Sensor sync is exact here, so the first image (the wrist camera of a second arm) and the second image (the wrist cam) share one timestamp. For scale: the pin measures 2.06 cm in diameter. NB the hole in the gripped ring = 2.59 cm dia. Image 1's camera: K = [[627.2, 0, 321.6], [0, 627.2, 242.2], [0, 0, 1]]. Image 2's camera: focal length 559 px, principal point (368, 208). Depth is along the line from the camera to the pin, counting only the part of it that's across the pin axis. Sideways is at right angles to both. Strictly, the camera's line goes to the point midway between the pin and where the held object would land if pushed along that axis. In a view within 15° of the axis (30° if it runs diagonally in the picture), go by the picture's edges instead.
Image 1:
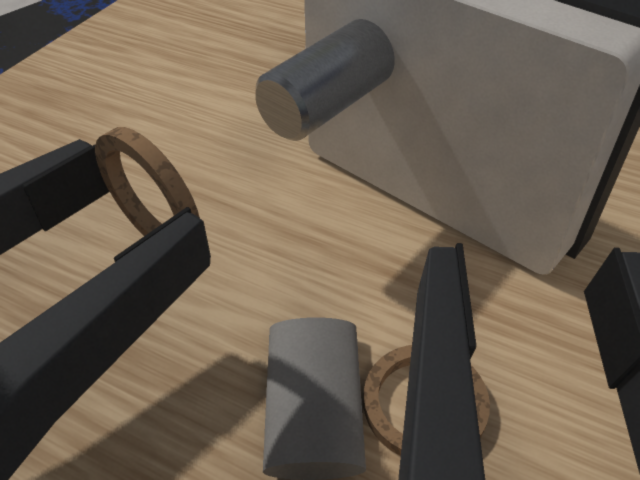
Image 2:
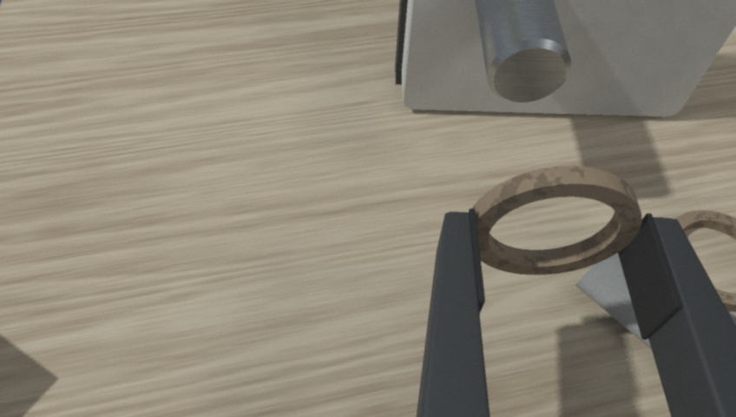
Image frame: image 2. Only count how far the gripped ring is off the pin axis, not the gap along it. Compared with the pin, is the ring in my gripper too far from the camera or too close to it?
It's too far from the camera.
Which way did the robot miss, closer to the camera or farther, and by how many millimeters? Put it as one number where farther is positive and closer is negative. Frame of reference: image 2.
+0.6 mm
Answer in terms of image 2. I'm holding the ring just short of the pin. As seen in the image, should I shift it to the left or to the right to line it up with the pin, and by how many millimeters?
To the right, 2.1 mm
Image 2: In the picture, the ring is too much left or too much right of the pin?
Too much left
